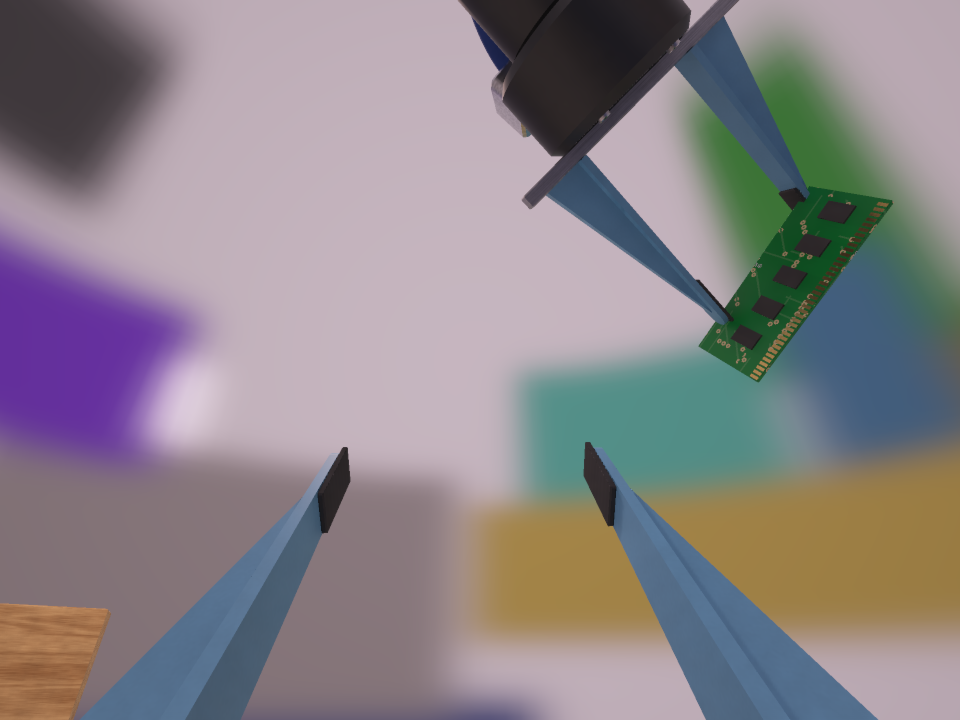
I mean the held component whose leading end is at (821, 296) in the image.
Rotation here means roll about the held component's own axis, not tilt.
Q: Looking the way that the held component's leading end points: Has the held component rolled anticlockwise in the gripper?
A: No
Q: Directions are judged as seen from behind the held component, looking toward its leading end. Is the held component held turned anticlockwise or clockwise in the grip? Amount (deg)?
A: Clockwise, 19 degrees
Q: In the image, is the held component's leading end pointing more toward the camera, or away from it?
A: Toward
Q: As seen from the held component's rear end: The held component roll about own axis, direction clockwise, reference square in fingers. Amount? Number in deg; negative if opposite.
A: +19
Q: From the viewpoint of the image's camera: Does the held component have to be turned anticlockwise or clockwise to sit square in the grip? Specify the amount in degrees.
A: Clockwise, 19 degrees
